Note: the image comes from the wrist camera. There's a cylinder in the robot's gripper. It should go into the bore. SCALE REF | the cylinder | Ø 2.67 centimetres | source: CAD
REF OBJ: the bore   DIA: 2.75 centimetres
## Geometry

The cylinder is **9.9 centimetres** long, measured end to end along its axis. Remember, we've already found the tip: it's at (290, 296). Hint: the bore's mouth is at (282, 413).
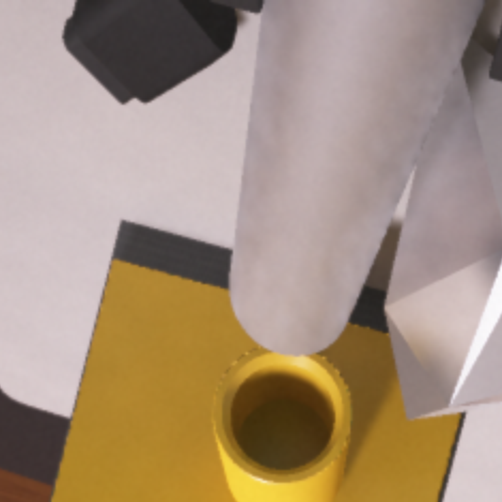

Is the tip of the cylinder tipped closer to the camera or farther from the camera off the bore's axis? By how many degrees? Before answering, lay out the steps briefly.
Tip at (290, 296)
50 mm back along its center line: (339, 114)
If it were straight, that would be at (287, 97)
The difference has a component of 15.2 px closer to the camera
At about 6.79 px/mm, that's 15.2 / 6.79 = 2.2 mm
Its rear end leans asin(2.2 / 50) = 3° that way, so its tip points farther from the camera
Answer: 3° farther
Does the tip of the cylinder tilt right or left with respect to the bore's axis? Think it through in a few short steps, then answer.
Tip at (290, 296)
50 mm back along its center line: (339, 114)
If it were straight, that would be at (287, 97)
The difference has a component of 51.8 px right
At about 6.64 px/mm, that's 51.8 / 6.64 = 7.8 mm
Its rear end leans asin(7.8 / 50) = 9° that way, so its tip points left
Answer: Left
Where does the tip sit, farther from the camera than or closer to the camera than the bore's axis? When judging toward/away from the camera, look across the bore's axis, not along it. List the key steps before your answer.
Tip at (290, 296), bore at (282, 413)
Gap along the axis ≈ 31.6 mm
Pushed straight in, it lands at (291, 370)
Its miss has a component of 43.1 px farther from the camera
Scale that way ≈ 3.92 px/mm
Offset = 43.1 / 3.92 = 11.0 mm
Answer: Farther
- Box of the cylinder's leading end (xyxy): [238, 242, 340, 351]
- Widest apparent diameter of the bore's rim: 107 px
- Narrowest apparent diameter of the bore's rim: 105 px
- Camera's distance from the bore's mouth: 21.6 cm
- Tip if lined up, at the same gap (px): (279, 348)
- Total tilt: 9°
